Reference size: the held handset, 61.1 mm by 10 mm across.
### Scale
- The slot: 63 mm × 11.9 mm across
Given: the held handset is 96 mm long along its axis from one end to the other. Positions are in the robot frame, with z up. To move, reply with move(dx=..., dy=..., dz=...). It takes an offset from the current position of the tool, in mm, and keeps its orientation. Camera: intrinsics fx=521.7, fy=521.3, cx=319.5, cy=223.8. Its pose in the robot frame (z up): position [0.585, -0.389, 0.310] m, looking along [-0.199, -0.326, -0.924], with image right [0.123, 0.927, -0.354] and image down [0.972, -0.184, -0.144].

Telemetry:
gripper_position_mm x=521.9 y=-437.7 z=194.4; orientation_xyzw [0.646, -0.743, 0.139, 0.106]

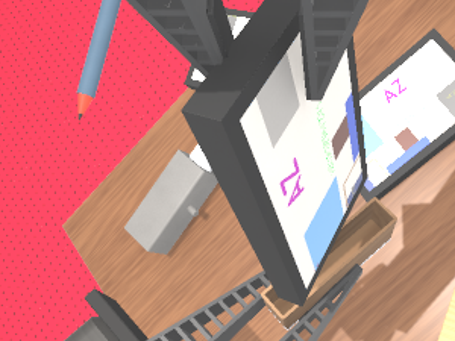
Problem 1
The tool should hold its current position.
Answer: move(dx=0.0, dy=0.0, dz=0.0)
